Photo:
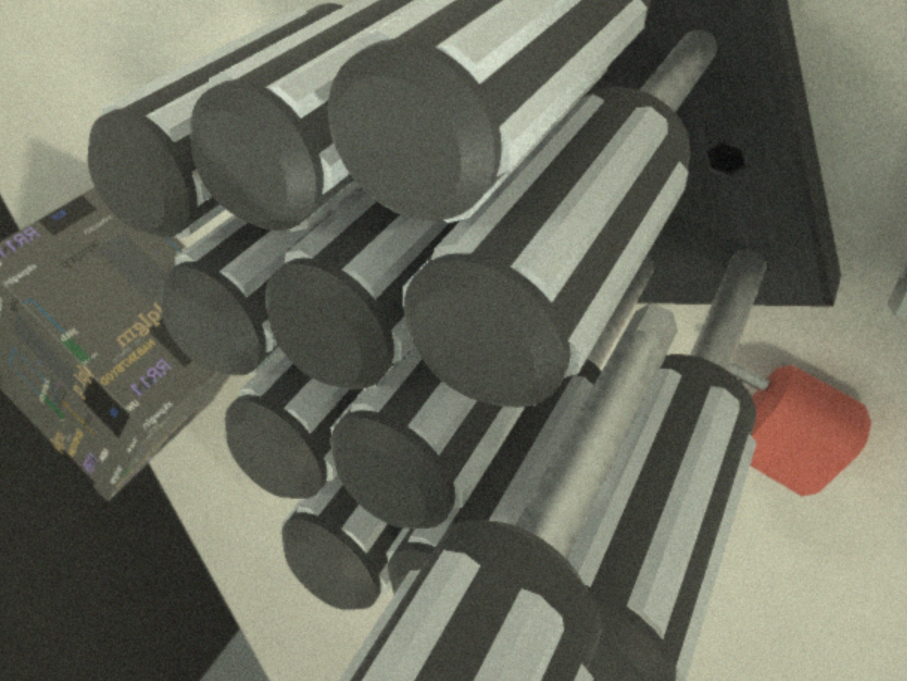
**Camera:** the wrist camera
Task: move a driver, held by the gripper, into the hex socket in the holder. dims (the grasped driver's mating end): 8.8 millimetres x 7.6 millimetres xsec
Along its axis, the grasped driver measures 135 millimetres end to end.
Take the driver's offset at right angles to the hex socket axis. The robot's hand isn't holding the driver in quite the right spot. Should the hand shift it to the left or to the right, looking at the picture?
It should shift it to the left.

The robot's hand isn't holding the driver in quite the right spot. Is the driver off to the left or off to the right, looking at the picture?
It's off to the right.

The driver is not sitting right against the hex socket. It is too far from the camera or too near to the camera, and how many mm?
Too far from the camera, by 3.8 mm.
